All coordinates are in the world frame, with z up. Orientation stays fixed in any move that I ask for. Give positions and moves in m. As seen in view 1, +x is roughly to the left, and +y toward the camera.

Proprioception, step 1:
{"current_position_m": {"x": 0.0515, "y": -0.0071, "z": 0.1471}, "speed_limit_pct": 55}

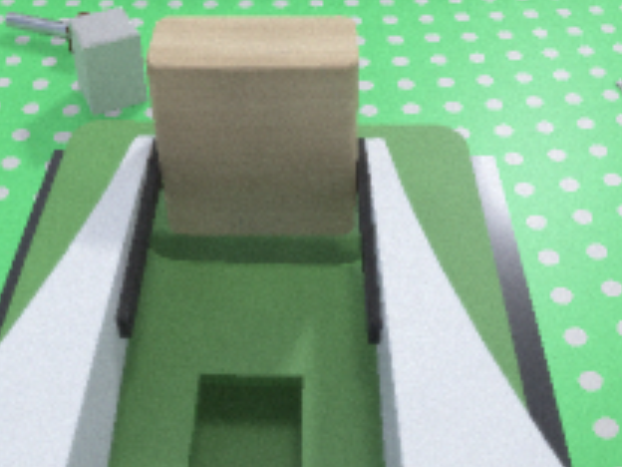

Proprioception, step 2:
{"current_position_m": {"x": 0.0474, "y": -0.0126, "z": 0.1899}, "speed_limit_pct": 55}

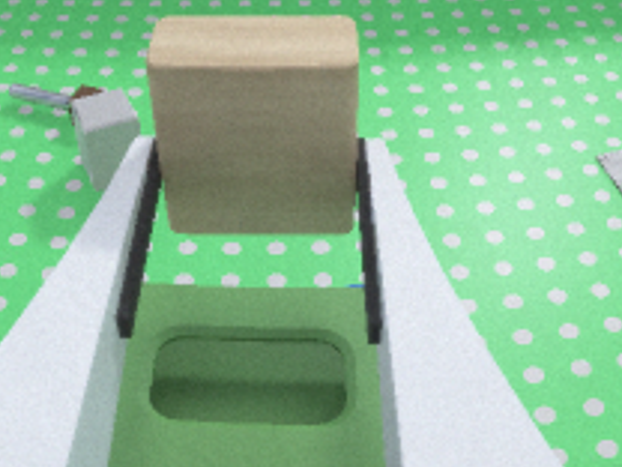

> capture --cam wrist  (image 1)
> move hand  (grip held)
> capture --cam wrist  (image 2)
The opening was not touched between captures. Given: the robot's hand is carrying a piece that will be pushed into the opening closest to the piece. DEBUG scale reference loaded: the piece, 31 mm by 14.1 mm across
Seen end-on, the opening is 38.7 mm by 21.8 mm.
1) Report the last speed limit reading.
55%
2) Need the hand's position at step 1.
{"x": 0.0515, "y": -0.0071, "z": 0.1471}
